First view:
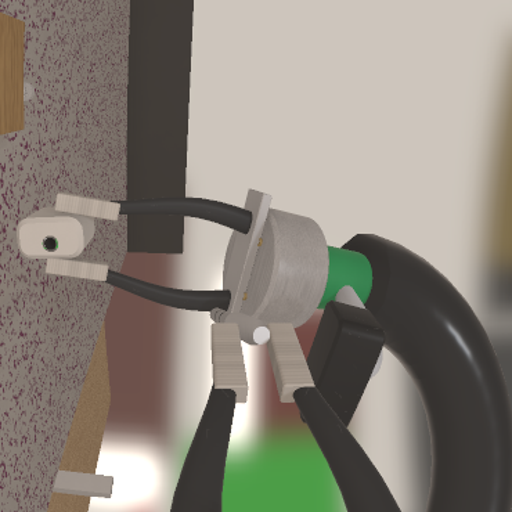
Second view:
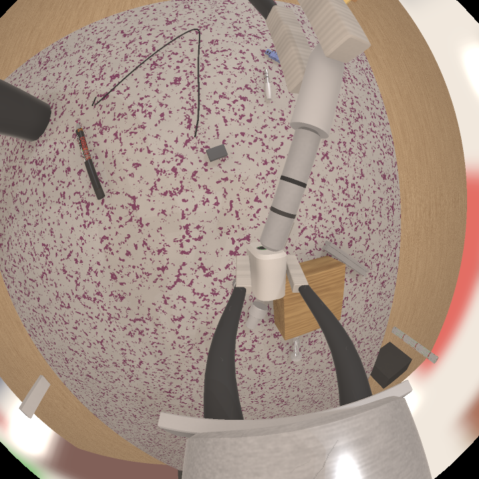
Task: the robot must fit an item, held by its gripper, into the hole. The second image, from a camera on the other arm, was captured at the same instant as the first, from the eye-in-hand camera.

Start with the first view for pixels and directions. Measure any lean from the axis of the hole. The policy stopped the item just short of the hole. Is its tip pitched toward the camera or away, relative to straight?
Its tip is pitched away from the camera.

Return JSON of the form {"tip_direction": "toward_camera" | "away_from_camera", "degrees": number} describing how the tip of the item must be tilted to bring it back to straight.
{"tip_direction": "toward_camera", "degrees": 20}
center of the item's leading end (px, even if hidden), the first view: [215, 314]
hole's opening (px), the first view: [50, 243]
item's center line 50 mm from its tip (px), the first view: [253, 331]
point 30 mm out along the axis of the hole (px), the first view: [32, 261]
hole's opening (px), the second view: [262, 248]
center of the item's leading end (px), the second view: [270, 247]
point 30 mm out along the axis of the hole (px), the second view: [261, 206]
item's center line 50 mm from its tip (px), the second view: [326, 65]
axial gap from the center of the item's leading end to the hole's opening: 27.9 mm
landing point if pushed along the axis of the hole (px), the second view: [268, 333]
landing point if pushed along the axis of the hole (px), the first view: [210, 292]
